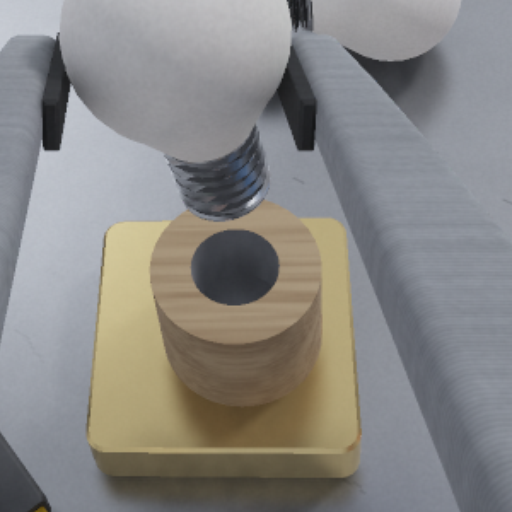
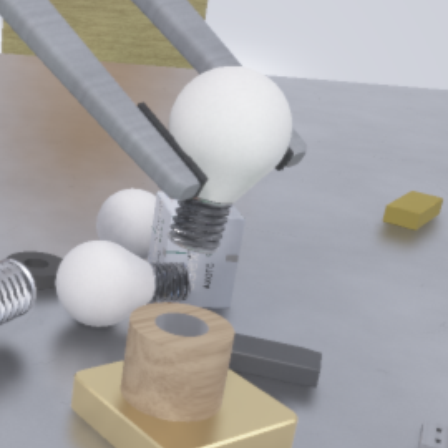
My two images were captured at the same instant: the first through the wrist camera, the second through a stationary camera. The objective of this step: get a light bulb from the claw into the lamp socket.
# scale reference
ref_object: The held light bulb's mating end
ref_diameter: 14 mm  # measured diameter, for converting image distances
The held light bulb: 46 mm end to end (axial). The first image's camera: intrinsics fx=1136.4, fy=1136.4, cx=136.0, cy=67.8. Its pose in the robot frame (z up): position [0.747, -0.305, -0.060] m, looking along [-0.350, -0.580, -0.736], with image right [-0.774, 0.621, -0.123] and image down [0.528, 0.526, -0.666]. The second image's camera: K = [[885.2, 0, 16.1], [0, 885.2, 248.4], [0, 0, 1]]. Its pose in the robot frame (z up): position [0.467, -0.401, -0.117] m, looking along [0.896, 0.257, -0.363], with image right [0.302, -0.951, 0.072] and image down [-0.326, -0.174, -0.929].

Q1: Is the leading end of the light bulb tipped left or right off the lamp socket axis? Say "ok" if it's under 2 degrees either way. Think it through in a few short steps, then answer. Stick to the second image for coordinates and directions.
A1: Leading end at [192, 243]
30 mm back along its center line: [227, 133]
If it were straight, that would be at [209, 131]
The difference has a component of 18.0 px right
At about 4.11 px/mm, that's 18.0 / 4.11 = 4.4 mm
Its tail end leans asin(4.4 / 30) = 8° that way, so its leading end points left
So: Left
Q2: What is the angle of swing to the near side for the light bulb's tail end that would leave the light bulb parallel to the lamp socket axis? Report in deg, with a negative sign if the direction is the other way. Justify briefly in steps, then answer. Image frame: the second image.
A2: If it were straight, the light bulb would be seen about 70° from end-on
It's seen about 74° from end-on
Its tail end leans 74 - 70 = 4° to the far side, so its leading end points to the near side
So: 4
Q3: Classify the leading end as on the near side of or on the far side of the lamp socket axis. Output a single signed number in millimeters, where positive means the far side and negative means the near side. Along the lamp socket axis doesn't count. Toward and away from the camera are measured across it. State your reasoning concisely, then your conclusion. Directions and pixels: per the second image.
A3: The second image: leading end at [192, 243], lamp socket at [181, 324]
The first image: leading end at [225, 186], lamp socket at [234, 266]
Let g be the gap along the axis, d the offset away from the second image's camera, and s the offset to the right in the second image
s ≈ -0.5 mm
In the second image it looks 21.1 mm out along the axis: 0.91 g + 0.42 d = 21.1
In the first image it looks 11.6 mm out along the axis: 0.53 g - 0.55 d + 0.64 s = 11.6
Solving: g = 23.0 mm, d = 0.5 mm
So: 0.5
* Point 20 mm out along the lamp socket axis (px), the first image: [226, 194]
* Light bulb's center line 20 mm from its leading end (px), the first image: [195, 94]
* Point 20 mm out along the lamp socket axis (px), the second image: [192, 255]
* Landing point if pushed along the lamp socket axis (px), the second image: [179, 323]
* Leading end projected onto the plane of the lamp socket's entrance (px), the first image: [235, 270]
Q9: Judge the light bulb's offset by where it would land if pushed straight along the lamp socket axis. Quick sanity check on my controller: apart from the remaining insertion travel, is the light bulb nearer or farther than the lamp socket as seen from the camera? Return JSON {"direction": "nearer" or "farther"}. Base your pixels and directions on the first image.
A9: {"direction": "nearer"}
